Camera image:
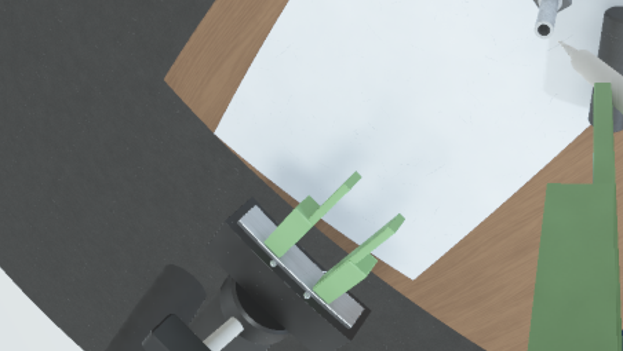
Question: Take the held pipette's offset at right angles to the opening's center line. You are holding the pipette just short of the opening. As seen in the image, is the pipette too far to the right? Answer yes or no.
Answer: Yes
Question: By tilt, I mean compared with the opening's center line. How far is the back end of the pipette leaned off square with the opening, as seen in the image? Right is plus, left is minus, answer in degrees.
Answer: 14°
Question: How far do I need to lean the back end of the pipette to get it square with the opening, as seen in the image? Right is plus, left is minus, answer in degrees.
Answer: -14°
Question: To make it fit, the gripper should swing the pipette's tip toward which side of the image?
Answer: Right
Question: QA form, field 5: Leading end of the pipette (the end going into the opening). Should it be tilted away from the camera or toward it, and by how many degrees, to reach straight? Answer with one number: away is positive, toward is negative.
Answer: -16°
